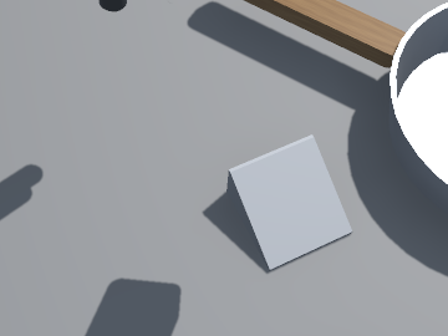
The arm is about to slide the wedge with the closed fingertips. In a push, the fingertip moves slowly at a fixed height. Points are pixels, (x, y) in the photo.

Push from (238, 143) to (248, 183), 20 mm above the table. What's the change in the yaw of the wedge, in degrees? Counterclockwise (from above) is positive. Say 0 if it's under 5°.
27

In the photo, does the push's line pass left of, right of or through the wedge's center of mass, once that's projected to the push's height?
Left of it

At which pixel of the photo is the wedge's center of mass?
(283, 194)

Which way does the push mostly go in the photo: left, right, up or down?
down
